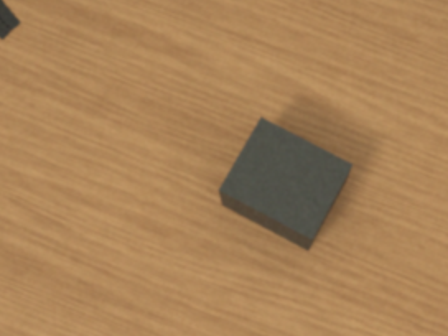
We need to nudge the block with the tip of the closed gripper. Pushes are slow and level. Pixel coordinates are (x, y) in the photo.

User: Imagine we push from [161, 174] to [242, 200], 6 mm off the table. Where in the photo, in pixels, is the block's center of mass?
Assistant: [285, 185]

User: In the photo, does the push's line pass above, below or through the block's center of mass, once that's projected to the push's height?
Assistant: Below it

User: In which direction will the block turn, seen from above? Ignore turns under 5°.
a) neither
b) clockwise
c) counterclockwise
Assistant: c
